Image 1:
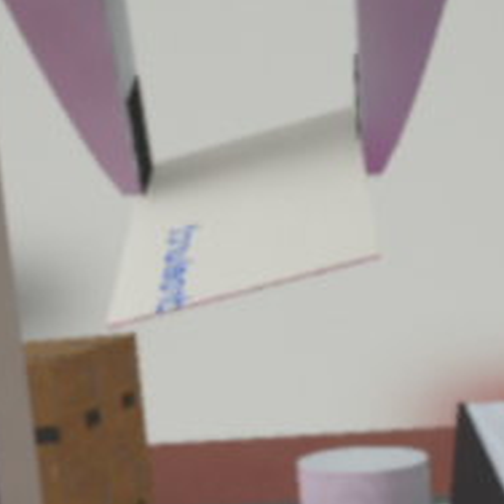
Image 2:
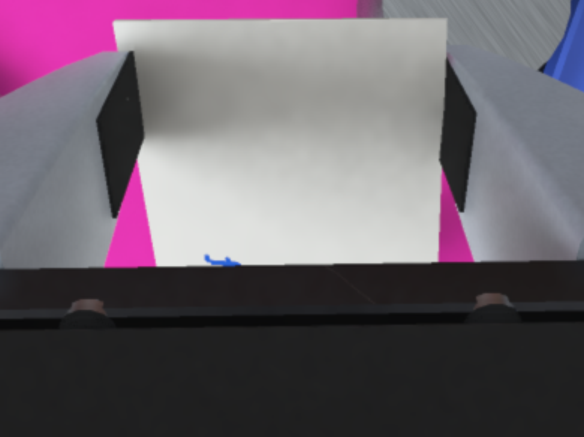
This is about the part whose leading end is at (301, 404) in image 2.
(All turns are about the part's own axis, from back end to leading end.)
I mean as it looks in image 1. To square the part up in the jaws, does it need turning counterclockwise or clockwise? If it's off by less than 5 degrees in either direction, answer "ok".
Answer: Clockwise
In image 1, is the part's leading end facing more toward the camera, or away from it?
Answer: Toward
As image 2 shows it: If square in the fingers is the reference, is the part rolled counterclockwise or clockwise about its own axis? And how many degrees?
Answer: 10 degrees clockwise
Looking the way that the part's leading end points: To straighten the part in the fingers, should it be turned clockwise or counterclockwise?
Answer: Counterclockwise
